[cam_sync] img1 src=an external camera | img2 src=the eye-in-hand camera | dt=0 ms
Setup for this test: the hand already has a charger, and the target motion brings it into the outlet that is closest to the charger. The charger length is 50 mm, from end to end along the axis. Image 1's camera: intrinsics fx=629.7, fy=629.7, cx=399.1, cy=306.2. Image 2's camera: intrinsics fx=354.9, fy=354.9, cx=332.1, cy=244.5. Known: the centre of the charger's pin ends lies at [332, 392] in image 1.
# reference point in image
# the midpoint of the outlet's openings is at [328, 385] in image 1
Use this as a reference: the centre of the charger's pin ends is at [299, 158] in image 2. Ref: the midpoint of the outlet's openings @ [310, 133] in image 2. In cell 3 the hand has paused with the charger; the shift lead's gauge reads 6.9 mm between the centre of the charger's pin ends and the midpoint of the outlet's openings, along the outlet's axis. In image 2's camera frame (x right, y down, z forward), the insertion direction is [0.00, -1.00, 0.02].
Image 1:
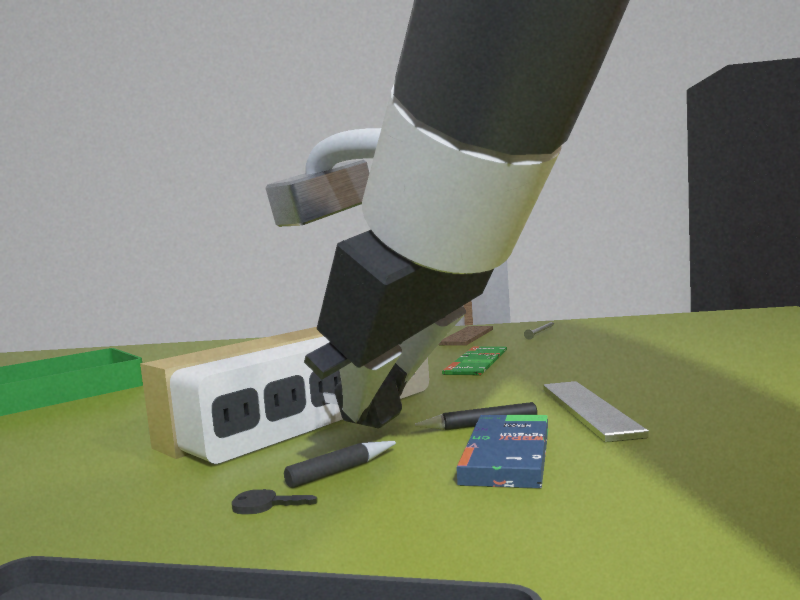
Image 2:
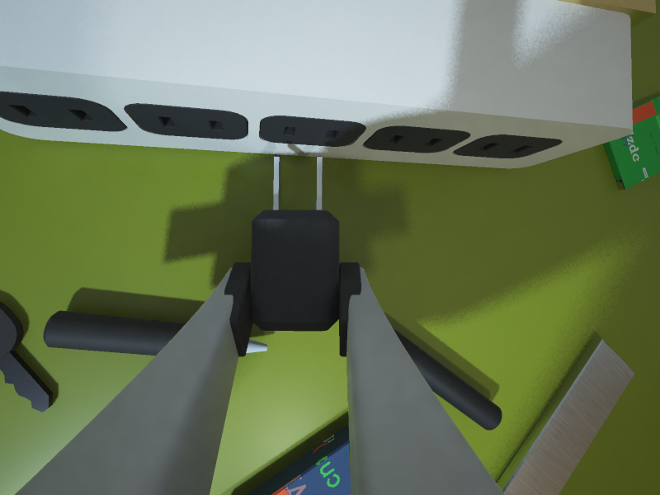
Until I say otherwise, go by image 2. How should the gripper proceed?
Turn the charger 13° clockwise, as seen from its tail end. Shift the charger 3.6 mm right and 2.7 mm to the near side. Then guide it straight in.
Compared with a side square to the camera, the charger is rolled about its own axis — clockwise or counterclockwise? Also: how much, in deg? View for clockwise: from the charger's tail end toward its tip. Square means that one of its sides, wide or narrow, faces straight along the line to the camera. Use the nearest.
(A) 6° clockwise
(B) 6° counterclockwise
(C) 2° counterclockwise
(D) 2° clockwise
B
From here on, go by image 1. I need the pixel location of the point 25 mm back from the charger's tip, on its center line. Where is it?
[358, 397]
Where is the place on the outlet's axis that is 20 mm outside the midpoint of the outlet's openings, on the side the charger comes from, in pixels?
[349, 389]
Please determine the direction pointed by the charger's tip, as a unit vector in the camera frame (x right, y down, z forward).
[-0.70, -0.01, 0.71]
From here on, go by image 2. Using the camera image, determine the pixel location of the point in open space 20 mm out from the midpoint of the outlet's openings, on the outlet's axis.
[310, 200]
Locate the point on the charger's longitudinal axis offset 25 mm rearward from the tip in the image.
[298, 240]
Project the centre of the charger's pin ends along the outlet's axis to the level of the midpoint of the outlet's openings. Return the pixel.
[299, 136]
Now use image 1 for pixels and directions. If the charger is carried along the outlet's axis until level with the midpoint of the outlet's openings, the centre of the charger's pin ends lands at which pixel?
[325, 391]
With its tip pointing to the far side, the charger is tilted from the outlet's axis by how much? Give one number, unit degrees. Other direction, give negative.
+1
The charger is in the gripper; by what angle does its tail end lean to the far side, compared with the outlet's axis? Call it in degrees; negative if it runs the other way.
-1
